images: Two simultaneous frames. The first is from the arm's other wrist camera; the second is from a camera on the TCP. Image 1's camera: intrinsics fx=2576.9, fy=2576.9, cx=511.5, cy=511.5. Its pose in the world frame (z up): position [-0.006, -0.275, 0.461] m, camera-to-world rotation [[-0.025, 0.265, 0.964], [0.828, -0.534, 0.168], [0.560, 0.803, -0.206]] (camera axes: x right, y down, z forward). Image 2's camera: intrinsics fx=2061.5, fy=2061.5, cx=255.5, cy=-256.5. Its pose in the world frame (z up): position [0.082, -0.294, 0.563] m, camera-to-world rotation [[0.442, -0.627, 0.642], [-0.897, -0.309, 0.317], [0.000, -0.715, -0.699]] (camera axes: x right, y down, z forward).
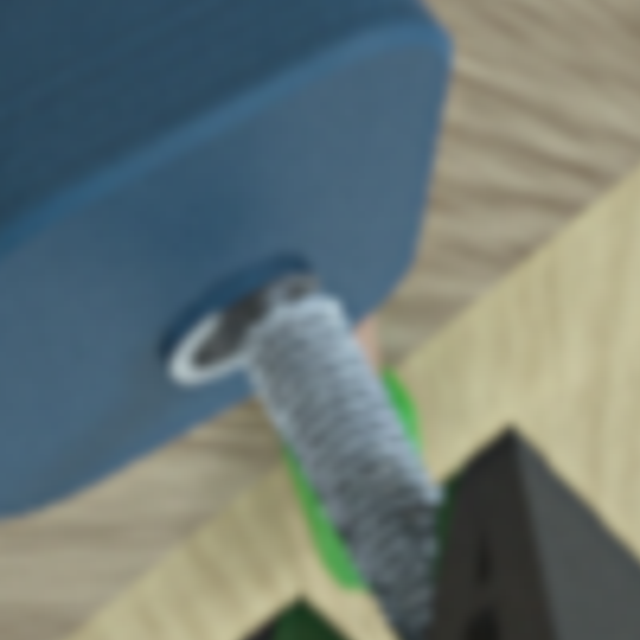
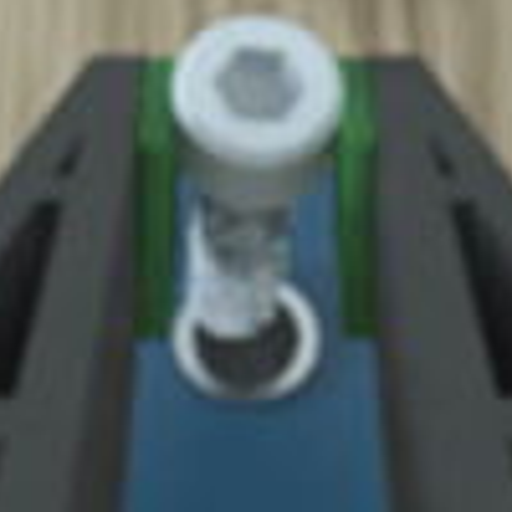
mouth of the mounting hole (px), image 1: (246, 328)
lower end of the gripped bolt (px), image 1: (286, 328)
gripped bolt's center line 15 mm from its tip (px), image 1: (383, 506)
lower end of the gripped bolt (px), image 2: (233, 294)
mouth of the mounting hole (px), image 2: (246, 336)
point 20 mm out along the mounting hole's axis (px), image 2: (245, 206)
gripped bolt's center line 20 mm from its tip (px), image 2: (246, 187)
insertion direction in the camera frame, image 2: [0.00, 0.72, 0.70]
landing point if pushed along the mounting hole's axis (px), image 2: (233, 298)
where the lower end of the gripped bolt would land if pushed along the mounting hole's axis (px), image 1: (282, 321)
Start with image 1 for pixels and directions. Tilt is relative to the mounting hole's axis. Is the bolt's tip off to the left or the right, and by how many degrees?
The right, 5°
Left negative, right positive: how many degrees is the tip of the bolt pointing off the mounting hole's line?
5°
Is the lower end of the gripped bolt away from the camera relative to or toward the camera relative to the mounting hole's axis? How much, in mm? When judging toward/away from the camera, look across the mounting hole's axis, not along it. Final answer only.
3.1 mm away
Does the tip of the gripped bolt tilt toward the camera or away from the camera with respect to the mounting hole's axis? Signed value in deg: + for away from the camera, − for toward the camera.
+5
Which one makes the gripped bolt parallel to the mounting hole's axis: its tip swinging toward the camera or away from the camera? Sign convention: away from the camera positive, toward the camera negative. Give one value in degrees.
-5
